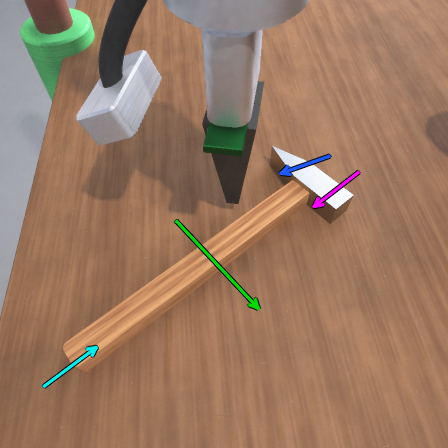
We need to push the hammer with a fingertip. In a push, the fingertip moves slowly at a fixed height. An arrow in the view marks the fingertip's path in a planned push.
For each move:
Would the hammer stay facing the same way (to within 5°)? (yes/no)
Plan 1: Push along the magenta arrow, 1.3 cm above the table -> no
